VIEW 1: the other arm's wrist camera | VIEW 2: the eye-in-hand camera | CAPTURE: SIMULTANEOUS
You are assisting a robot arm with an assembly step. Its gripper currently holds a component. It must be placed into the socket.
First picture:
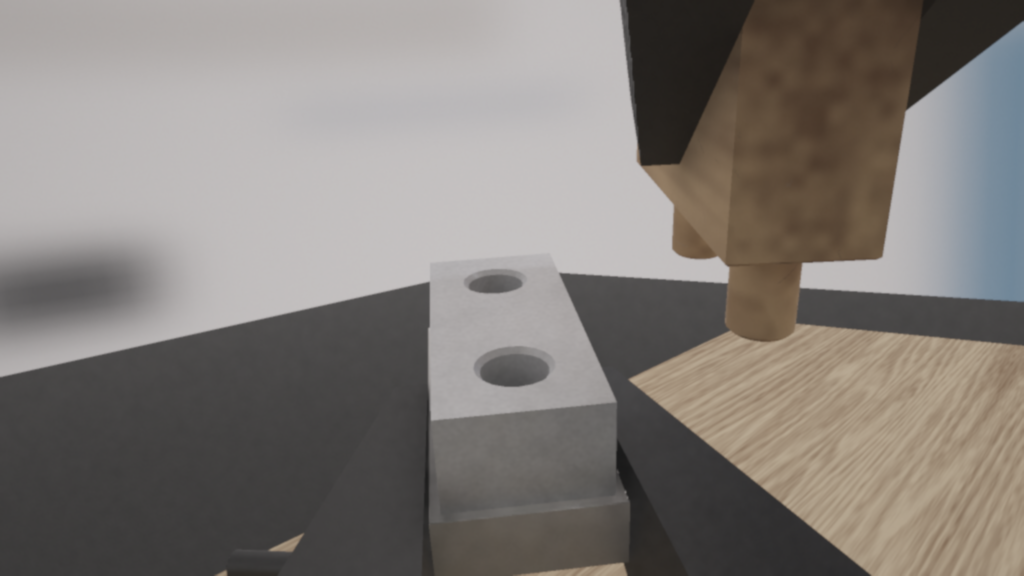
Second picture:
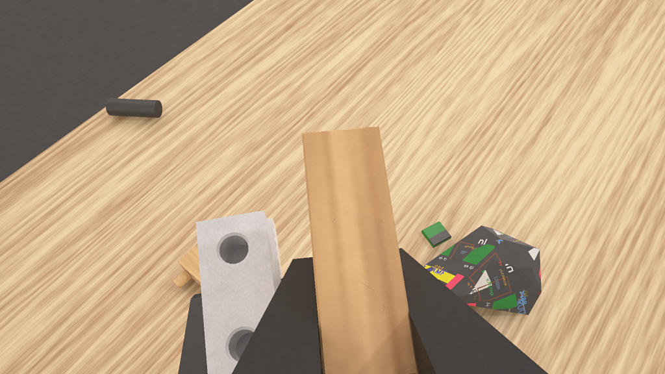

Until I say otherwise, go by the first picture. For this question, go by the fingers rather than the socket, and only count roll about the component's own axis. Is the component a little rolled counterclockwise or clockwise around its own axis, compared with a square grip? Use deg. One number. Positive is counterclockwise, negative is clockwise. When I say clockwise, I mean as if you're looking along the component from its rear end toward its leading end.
0

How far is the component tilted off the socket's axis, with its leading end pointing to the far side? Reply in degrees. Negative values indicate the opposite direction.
-1

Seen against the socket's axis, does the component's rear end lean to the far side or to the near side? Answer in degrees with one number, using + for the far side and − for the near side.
1

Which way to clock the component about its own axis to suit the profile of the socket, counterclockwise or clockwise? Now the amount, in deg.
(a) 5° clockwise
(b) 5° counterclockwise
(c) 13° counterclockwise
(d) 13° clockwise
b

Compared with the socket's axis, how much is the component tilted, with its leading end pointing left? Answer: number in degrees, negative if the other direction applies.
0

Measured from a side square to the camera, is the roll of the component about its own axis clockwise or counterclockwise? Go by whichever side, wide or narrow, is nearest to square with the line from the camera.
counterclockwise
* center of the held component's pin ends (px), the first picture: (724, 285)
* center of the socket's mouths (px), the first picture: (503, 317)
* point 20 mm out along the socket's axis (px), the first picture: (496, 191)
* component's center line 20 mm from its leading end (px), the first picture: (734, 152)
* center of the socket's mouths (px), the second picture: (238, 295)
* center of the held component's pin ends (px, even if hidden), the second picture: (345, 288)
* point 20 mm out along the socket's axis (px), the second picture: (225, 284)
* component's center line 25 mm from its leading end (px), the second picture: (348, 270)
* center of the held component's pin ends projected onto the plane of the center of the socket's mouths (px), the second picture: (345, 290)
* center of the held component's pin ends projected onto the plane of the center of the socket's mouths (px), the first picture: (722, 311)
